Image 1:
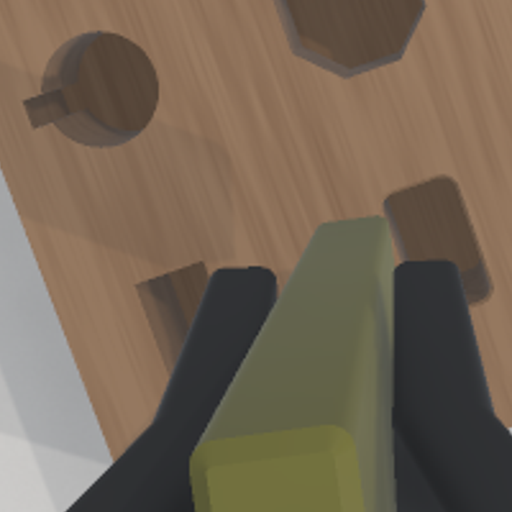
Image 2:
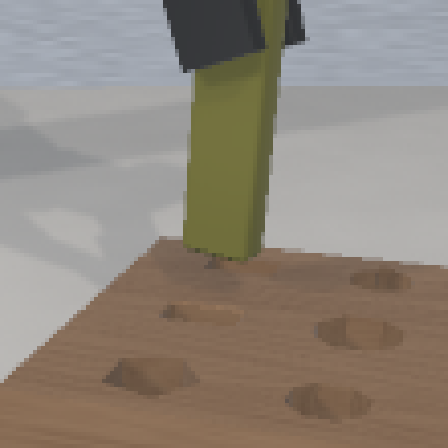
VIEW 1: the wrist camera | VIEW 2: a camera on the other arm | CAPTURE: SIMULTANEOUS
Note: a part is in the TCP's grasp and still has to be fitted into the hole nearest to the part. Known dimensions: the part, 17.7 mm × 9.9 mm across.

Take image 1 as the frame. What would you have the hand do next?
Swing the part's back end 3° toward the bottom of the picture, pivoting on its leading end. Roll it 12° anticlockwise, as seen from its back end. Shift the part 11 mm to the right and 2 mm toward the top of the picture. Then slide it straight in.

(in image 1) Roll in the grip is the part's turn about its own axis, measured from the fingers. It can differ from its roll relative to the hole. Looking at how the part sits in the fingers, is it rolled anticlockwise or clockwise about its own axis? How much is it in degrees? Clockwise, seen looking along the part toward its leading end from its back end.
Anticlockwise, 6°
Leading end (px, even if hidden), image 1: (360, 283)
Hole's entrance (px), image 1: (436, 248)
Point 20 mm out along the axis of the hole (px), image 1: (441, 280)
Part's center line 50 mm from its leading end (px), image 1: (337, 379)
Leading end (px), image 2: (221, 252)
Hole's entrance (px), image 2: (202, 313)
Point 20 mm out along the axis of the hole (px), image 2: (204, 232)
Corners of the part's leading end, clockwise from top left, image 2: (186, 249), (201, 241), (257, 254), (243, 263)
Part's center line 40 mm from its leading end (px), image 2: (236, 83)
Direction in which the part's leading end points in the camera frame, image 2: [-0.04, 0.90, 0.43]
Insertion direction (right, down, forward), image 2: [0.01, 0.91, 0.42]
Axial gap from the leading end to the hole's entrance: 12 mm
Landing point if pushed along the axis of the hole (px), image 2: (220, 299)
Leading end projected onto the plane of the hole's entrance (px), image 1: (362, 264)

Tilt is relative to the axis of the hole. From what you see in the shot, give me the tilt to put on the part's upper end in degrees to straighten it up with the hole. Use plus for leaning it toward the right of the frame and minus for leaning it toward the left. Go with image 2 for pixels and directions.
-3°

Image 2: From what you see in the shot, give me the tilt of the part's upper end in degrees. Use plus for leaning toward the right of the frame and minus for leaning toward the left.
3°
